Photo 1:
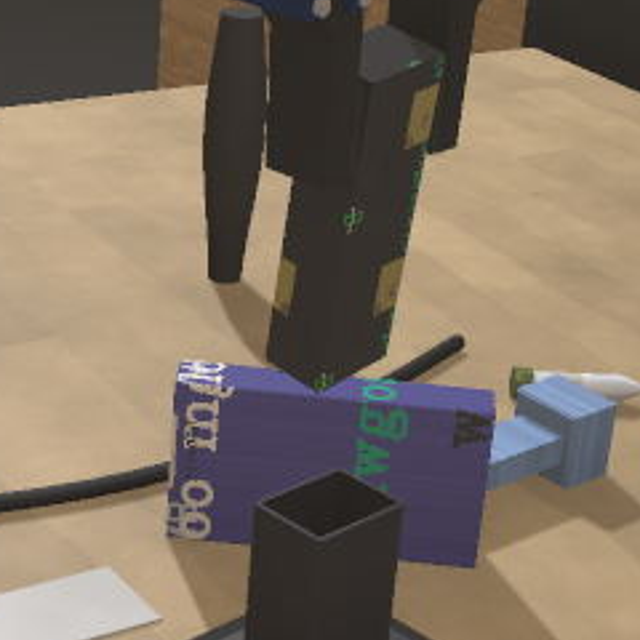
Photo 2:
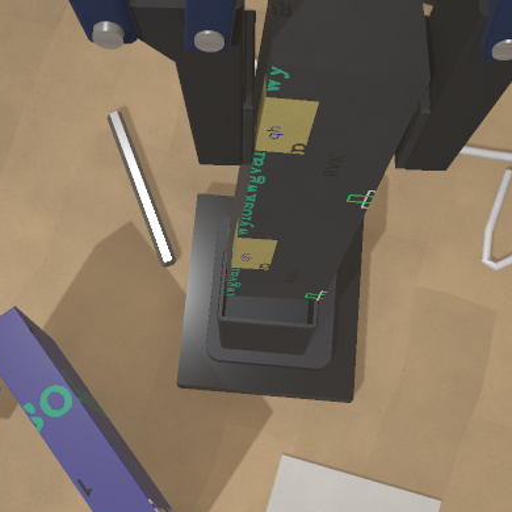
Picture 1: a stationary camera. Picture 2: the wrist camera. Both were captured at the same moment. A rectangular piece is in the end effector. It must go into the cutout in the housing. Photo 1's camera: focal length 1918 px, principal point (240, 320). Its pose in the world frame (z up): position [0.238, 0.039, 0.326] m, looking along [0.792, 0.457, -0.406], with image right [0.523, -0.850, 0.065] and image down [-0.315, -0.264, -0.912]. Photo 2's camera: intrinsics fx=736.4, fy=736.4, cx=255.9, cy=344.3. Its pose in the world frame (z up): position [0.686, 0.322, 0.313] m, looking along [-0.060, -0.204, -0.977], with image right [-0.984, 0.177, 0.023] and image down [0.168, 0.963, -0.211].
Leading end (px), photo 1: (325, 357)
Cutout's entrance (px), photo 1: (329, 502)
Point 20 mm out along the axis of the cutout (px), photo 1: (335, 439)
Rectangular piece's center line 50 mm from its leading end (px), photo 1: (352, 202)
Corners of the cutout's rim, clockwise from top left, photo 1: (259, 503), (339, 470), (399, 502), (319, 537)
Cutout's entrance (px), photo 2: (269, 288)
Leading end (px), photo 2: (274, 267)
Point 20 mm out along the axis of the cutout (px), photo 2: (272, 270)
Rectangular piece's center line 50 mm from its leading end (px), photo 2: (305, 169)
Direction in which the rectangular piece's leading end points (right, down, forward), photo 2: [-0.12, 0.36, 0.92]
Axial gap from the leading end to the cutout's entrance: 42.7 mm
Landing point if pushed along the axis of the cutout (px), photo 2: (268, 305)
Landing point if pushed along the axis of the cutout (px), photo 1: (313, 493)
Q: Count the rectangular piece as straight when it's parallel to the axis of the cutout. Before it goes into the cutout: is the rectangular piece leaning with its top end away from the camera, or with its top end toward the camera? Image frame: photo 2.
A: away
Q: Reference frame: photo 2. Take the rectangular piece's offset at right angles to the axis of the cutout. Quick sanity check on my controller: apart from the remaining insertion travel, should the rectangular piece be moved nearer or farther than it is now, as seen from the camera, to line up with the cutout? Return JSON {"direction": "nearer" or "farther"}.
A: {"direction": "farther"}
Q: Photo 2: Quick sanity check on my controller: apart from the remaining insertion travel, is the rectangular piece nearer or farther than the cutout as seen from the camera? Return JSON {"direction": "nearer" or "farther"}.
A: {"direction": "nearer"}
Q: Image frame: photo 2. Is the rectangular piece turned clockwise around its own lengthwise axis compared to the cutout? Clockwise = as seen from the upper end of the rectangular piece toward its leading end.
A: No
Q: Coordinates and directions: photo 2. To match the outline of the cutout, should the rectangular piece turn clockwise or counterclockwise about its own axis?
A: Clockwise
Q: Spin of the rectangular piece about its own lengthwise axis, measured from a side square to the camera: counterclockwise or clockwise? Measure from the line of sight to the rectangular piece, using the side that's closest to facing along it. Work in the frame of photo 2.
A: Counterclockwise
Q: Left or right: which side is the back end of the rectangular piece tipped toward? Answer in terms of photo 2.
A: Right
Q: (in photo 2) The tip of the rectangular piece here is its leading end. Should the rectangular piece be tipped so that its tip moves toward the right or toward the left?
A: Its tip should move toward the right.
